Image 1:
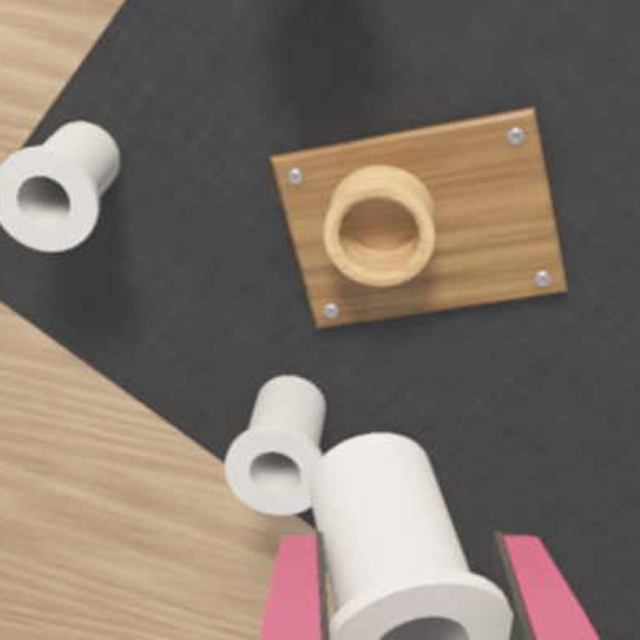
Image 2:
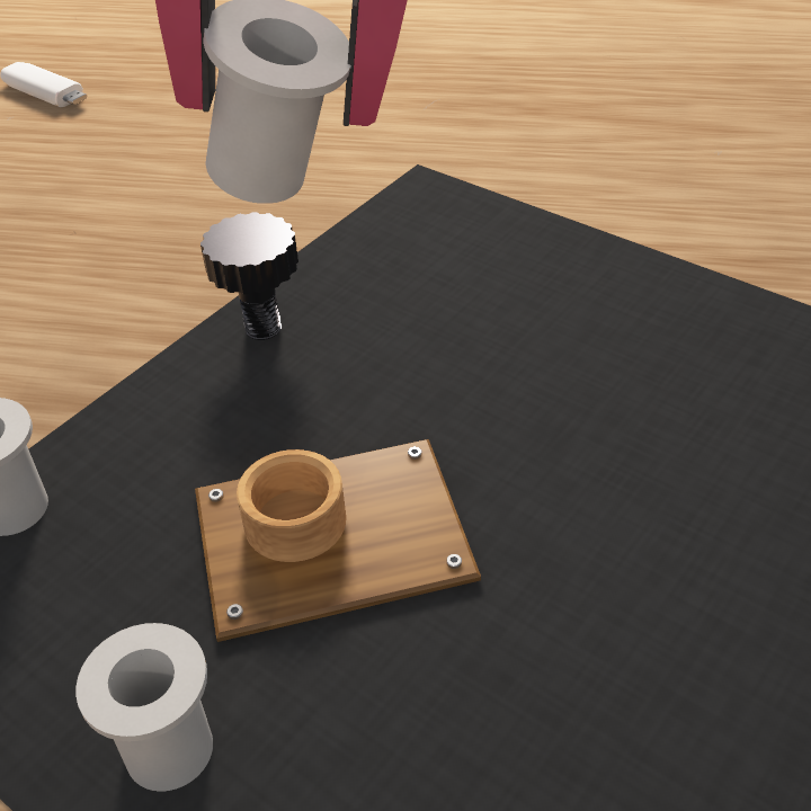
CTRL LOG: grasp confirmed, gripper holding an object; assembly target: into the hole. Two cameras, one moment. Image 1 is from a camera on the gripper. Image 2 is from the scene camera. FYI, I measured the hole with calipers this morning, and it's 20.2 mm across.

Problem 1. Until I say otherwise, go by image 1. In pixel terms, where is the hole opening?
[378, 237]

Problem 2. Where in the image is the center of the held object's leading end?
[369, 479]

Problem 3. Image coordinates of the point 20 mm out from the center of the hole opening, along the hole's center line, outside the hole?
[373, 276]

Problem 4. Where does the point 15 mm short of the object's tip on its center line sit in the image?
[392, 557]

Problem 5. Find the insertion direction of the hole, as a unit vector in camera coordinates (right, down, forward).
[0.15, -0.35, 0.92]

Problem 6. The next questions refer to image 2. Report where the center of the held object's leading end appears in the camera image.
[255, 169]

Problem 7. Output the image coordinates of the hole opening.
[289, 486]

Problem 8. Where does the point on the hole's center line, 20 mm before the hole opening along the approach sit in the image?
[279, 431]

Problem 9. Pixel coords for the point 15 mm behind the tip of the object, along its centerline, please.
[267, 108]

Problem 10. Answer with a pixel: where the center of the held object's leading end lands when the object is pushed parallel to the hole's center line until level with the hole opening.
[305, 480]

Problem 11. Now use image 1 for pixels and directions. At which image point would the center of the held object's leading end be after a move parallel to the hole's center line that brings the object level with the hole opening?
[395, 232]

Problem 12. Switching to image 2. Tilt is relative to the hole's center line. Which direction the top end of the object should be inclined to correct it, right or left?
It should be inclined to the left.

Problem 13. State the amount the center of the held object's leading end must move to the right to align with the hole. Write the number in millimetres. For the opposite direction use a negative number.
-4

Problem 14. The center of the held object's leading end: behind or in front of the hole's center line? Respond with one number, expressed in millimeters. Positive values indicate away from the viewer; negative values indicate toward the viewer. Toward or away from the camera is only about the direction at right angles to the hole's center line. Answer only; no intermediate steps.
1

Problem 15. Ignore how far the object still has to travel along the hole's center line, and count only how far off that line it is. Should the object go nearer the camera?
Yes

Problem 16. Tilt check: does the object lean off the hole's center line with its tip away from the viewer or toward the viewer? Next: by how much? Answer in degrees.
12° away

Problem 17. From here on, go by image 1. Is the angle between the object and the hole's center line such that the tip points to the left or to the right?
Left
